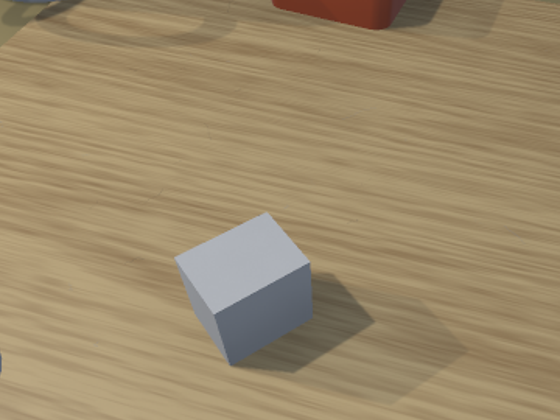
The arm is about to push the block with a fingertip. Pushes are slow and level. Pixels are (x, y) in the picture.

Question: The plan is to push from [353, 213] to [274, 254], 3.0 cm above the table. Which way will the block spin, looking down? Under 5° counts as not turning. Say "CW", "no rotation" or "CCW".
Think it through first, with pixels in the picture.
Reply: In the picture, it goes mostly left.
The center of mass is at [248, 289]. Projected to the push's height, it's at [243, 268].
The push's line passes through the center of mass.
Pushing left, through the center of mass, slides it with almost no turn.
Answer: no rotation
